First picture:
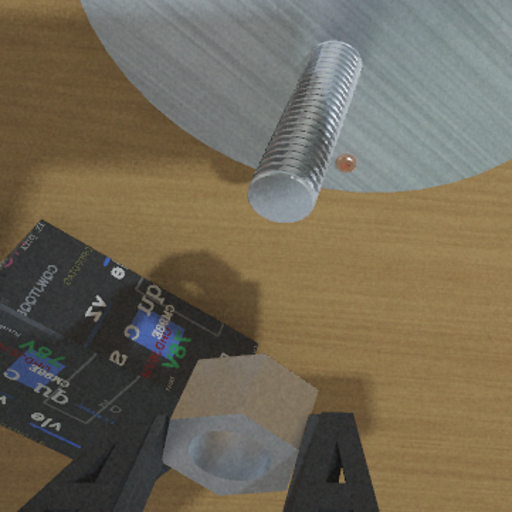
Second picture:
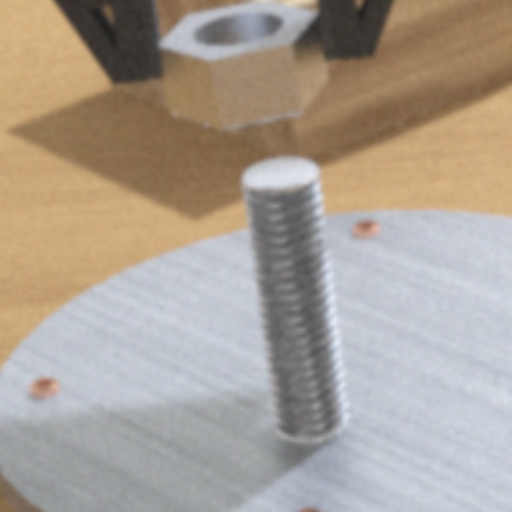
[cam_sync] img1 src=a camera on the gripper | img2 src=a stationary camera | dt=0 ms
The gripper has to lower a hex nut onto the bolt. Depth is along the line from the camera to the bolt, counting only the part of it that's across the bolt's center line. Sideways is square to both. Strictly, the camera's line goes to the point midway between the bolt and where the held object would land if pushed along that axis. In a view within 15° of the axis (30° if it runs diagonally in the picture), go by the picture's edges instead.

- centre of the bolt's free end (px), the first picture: (280, 199)
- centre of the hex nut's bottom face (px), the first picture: (253, 394)
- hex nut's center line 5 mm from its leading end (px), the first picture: (240, 429)
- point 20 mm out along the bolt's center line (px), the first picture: (233, 314)
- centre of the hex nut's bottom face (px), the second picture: (250, 98)
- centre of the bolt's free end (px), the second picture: (279, 172)
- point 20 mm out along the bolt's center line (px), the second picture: (260, 22)
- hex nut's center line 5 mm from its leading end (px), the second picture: (243, 57)
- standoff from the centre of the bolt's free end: 18 mm
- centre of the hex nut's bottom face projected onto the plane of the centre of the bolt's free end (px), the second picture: (268, 236)
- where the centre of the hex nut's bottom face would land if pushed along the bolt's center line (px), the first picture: (289, 289)
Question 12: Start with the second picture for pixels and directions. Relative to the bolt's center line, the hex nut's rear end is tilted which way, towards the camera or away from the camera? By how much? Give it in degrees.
0.0°
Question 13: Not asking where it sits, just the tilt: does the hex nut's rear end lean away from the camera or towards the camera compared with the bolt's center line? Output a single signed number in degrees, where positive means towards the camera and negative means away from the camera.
0.0
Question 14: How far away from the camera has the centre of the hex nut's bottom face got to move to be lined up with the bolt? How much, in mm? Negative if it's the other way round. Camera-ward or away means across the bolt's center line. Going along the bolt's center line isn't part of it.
18
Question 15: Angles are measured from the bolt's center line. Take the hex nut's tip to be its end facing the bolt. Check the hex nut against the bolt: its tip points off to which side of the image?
Right
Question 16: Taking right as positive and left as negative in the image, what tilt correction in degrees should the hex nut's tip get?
-2.2°
